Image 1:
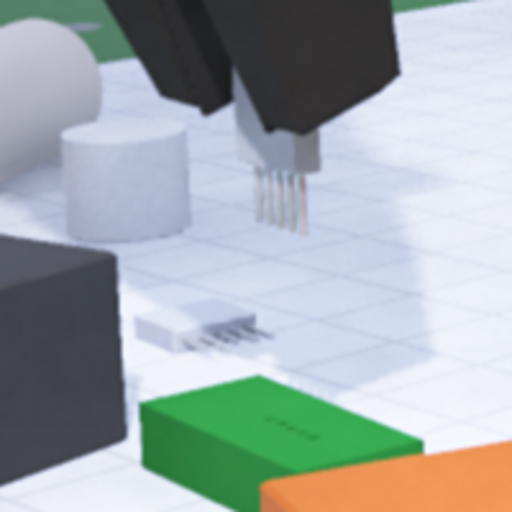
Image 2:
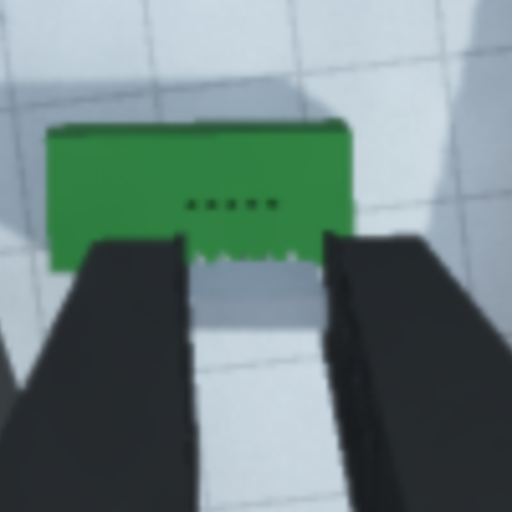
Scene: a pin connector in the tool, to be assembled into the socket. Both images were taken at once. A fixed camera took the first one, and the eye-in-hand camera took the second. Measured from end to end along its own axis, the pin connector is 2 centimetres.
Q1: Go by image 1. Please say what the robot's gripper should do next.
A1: It's lined up and straight, so slide it straight in.
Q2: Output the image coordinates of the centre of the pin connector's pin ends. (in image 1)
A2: x=281, y=228
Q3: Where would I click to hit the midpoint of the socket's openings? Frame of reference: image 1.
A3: x=291, y=427
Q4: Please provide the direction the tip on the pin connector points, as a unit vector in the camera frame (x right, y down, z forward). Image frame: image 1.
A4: [0.03, 0.99, 0.13]
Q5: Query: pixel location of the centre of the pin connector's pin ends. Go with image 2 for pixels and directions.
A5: x=244, y=257
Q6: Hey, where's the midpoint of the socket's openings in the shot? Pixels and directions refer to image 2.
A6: x=231, y=204
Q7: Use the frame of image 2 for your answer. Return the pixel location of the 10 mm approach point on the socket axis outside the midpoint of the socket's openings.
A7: x=236, y=224
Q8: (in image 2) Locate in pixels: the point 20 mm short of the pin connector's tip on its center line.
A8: x=257, y=313
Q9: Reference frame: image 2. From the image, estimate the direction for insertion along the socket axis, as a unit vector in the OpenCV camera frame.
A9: [0.03, -0.07, 1.00]
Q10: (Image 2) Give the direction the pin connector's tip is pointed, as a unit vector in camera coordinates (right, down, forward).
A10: [0.03, -0.07, 1.00]
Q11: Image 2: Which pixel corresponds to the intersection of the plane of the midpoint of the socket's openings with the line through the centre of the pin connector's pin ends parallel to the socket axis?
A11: x=231, y=204
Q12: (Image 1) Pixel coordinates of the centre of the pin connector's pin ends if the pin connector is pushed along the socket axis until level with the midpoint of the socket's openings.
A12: x=292, y=427
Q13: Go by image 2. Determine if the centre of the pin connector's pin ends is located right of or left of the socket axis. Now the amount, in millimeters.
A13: 0 mm
